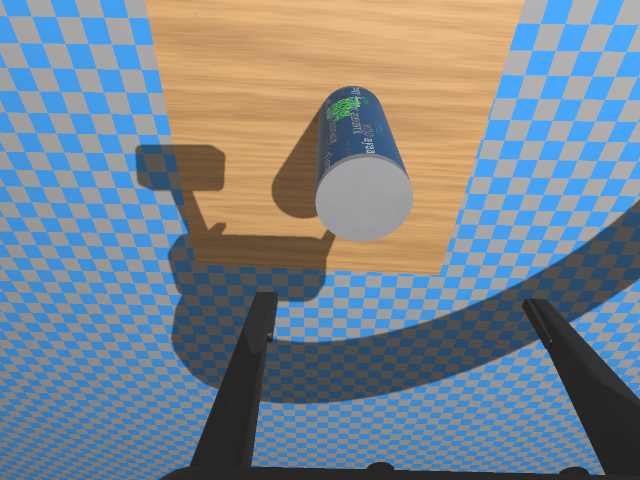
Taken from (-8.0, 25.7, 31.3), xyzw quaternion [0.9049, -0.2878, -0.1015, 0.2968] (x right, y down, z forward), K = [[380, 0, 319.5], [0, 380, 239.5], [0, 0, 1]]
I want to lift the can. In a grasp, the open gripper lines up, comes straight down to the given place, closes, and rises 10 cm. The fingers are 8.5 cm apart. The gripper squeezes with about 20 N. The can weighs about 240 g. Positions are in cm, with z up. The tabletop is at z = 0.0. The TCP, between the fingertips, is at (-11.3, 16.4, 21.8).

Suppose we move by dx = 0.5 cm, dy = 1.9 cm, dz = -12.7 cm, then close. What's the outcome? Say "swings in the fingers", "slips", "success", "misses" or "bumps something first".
slips

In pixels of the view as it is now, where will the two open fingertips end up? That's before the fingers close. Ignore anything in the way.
(286, 119) and (431, 122)

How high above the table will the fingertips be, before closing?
9.2 cm

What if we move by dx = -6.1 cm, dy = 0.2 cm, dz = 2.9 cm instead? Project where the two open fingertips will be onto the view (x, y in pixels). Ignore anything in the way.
(128, 425) and (377, 431)

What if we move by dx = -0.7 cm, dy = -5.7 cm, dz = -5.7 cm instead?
(344, 288) and (500, 292)
